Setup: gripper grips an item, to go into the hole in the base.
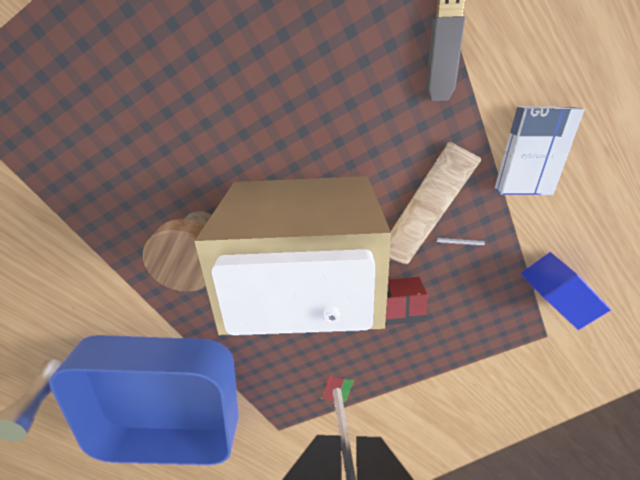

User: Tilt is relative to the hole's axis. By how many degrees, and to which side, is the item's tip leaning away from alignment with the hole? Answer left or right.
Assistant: 5 degrees, left

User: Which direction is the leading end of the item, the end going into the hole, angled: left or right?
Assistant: left

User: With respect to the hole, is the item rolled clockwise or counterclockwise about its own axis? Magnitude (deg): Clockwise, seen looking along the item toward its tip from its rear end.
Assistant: Hard to tell from this view: probably between 8° clockwise and 35° counterclockwise. I'd look again from closer, or from another side.

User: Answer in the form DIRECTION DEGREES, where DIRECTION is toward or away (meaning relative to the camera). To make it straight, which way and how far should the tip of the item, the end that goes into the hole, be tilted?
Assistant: away 5

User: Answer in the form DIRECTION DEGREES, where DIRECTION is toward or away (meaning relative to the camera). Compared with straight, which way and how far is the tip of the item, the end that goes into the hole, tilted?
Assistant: toward 5

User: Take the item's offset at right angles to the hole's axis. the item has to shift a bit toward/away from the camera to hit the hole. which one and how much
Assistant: toward, 1 mm

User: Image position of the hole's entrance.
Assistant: x=331, y=318

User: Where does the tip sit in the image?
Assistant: x=336, y=390

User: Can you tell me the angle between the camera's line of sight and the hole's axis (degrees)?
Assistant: 42

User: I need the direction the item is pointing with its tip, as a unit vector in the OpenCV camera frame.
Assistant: [-0.10, -0.54, 0.83]

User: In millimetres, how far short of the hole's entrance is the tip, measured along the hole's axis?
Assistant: 36 mm

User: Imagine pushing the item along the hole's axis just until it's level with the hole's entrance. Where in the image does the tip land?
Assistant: x=332, y=319

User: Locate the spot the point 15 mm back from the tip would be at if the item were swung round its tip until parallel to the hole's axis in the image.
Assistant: x=339, y=431

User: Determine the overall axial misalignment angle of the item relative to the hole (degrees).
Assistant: 7
